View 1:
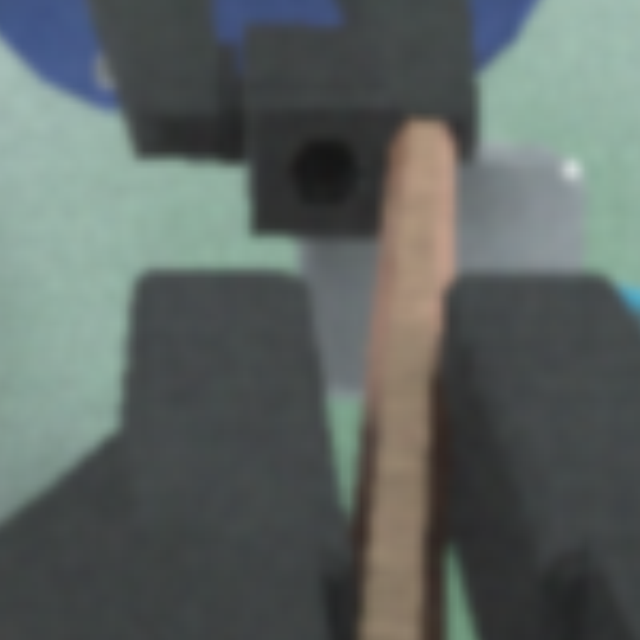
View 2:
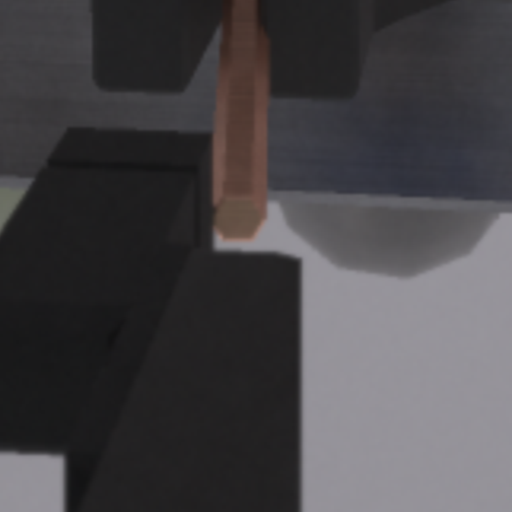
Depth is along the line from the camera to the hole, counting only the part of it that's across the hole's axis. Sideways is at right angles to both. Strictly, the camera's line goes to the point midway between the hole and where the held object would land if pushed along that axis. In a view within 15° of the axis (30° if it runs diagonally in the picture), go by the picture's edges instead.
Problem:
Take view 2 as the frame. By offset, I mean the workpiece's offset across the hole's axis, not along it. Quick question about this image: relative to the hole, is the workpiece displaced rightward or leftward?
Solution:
It's displaced rightward.

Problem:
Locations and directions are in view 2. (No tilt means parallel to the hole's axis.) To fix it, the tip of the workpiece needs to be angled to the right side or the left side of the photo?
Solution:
It needs to be angled to the left side.

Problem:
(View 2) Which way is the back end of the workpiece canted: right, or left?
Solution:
It's canted left.

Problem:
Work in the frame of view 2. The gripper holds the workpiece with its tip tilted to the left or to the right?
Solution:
The tip is tilted to the right.
